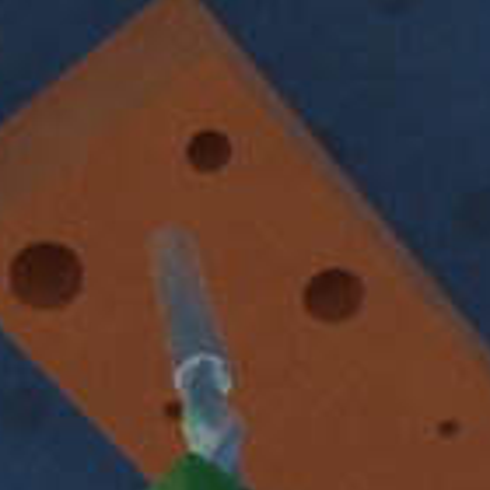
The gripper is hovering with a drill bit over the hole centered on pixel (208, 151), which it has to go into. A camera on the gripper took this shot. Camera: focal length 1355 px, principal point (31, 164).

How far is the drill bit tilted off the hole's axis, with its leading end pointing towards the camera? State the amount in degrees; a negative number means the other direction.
0

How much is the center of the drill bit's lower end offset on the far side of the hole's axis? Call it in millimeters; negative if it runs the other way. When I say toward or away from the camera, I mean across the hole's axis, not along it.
7.0

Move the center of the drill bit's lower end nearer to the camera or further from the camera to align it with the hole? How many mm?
nearer, 7.0 mm

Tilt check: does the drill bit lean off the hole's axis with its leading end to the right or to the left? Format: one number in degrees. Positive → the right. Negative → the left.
0
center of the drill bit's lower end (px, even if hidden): (170, 245)
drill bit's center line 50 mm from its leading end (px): (217, 436)
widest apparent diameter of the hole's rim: 47 px
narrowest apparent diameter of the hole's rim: 43 px
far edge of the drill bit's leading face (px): (175, 261)
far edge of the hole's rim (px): (214, 172)
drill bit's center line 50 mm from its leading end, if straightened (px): (215, 436)
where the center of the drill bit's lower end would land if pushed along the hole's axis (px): (162, 208)
